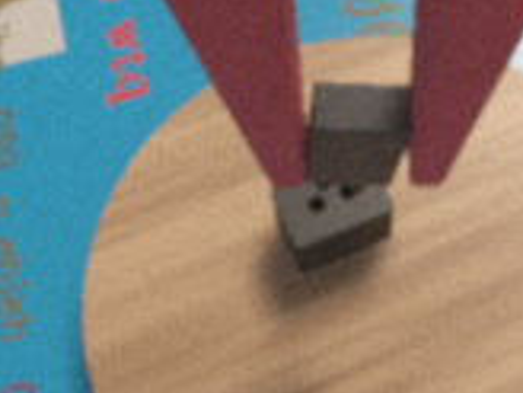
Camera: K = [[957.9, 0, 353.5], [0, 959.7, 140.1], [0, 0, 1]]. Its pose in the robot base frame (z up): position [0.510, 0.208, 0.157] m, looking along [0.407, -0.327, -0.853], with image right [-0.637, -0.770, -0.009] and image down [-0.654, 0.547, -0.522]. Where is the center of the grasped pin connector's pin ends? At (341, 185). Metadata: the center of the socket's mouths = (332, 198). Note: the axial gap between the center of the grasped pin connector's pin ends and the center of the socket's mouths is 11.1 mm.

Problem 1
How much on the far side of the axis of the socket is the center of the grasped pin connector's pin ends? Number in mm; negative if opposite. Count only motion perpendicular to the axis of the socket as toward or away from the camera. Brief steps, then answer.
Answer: Tip at (341, 185), socket at (332, 198)
Gap along the axis ≈ 11.1 mm
Pushed straight in, it lands at (342, 221)
Its miss has a component of 24.5 px toward the camera
Scale that way ≈ 5.97 px/mm
Offset = 24.5 / 5.97 = 4.1 mm
Answer: -4.1
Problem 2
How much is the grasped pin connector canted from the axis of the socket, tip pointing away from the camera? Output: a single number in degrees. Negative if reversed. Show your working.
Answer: Tip at (341, 185)
20 mm back along its center line: (356, 131)
If it were straight, that would be at (337, 105)
The difference has a component of 25.2 px toward the camera
At about 7.03 px/mm, that's 25.2 / 7.03 = 3.6 mm
Its top leans asin(3.6 / 20) = 10° that way, so its tip points away from the camera
Answer: +10
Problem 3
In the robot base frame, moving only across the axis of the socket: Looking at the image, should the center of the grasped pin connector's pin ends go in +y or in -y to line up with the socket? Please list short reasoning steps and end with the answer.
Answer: Move right ≈ -1.4 mm, along [-0.59, -0.80, 0.00]
Move away from the camera ≈ 4.1 mm, along [0.80, -0.59, 0.00]
y: -1.4 × -0.8 + 4.1 × -0.59 = -1.3 mm
Answer: -y
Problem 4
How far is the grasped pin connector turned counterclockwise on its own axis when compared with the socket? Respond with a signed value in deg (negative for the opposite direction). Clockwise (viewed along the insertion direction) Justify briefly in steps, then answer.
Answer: Across its tip, its midline runs from (315, 185) to (366, 186)
Matched to the socket, that would run from (318, 195) to (363, 176)
So it's rolled about 24° clockwise
Answer: -24
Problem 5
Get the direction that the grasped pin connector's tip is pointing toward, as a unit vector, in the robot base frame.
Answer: [0.20, -0.03, -0.98]
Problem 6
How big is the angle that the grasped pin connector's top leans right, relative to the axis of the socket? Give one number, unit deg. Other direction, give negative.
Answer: +6
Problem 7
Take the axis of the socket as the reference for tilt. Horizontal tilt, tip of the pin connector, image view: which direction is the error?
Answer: Left
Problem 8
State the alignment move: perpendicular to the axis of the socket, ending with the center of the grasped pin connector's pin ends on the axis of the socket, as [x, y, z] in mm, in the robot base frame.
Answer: [4.1, -1.3, 0.0]
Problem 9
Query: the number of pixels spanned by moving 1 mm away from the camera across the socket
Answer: 5.9
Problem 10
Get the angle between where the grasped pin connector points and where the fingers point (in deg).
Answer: 12°
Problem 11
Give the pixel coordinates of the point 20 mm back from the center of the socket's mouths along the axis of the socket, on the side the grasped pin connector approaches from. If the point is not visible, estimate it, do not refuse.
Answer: (327, 126)
